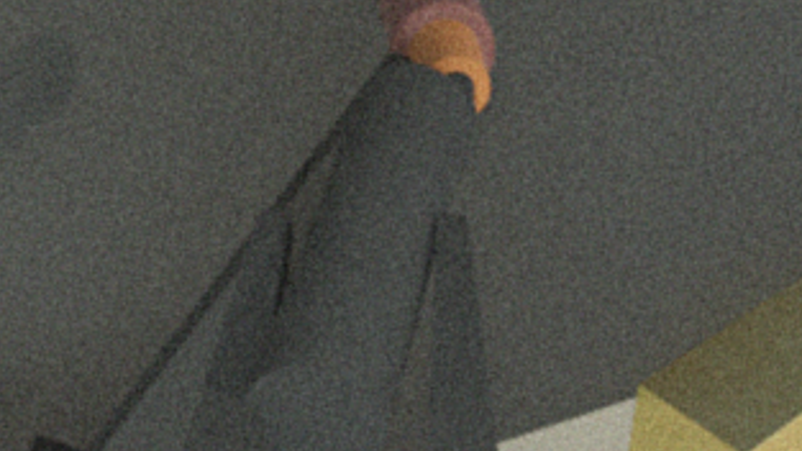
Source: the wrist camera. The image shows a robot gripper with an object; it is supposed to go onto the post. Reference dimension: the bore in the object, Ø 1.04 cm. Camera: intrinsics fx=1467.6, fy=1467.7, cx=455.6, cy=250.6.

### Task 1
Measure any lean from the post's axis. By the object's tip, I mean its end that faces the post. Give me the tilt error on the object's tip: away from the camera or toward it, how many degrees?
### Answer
Toward the camera, 8°

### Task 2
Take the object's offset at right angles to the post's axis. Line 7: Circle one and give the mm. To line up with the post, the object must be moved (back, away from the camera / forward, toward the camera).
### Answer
Back, away from the camera, 3 mm

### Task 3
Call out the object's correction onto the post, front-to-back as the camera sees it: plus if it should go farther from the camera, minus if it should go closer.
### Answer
+3 mm

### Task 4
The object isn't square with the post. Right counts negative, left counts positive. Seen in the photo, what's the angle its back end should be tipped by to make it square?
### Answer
-19°

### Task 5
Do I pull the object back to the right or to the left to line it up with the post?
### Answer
right

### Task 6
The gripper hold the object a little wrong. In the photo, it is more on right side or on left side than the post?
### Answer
Left side

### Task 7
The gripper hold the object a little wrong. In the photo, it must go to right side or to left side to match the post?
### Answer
Right side
